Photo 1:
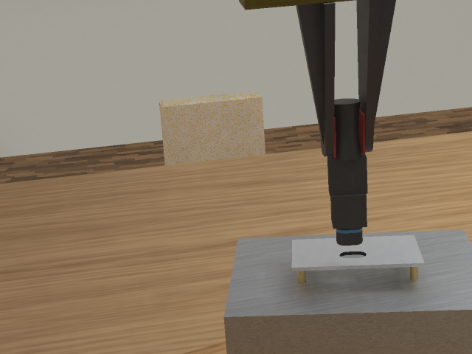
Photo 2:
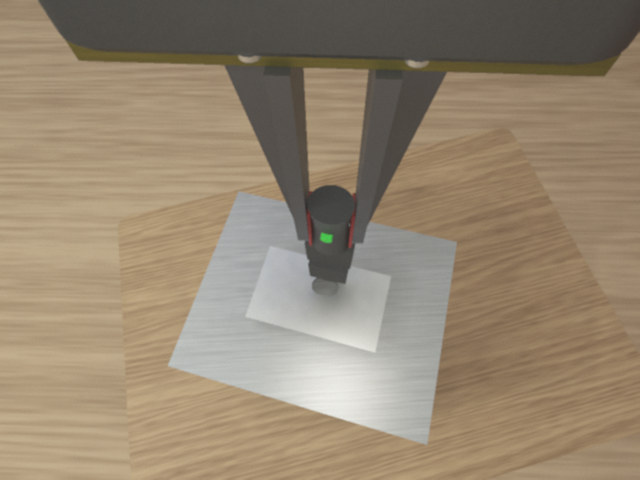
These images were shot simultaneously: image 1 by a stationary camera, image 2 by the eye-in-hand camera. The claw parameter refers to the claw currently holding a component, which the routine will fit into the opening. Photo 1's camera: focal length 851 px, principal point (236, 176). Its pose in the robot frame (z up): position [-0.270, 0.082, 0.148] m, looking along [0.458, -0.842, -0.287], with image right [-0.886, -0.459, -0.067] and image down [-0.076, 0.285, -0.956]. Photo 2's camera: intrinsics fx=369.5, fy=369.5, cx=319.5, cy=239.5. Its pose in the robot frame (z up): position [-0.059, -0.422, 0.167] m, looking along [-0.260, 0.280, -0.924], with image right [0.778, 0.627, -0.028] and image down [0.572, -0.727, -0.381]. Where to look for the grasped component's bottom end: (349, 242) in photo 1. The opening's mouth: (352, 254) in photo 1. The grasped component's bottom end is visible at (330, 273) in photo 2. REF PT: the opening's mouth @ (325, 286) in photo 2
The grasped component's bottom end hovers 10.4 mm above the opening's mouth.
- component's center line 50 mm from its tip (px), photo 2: (330, 241)
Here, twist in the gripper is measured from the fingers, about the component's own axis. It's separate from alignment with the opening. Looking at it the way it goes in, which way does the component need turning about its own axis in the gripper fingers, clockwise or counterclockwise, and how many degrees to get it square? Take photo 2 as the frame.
9.9° counterclockwise
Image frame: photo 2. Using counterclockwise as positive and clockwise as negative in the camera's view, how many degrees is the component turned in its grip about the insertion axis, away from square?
-9.9°
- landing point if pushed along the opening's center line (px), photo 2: (330, 278)
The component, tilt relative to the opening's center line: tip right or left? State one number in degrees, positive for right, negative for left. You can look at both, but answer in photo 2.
-0.2
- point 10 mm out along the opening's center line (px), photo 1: (352, 239)
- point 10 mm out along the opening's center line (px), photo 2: (324, 282)
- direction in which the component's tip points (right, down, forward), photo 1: [0.07, 0.96, 0.29]
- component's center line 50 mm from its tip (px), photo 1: (346, 163)
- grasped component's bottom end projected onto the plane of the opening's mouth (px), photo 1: (350, 258)
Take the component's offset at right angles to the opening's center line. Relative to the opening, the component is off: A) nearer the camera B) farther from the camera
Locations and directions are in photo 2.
B
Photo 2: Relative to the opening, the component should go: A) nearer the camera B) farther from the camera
A
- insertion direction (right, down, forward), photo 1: [0.07, 0.96, 0.29]
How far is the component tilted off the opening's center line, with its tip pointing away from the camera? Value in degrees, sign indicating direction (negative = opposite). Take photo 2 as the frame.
0.0
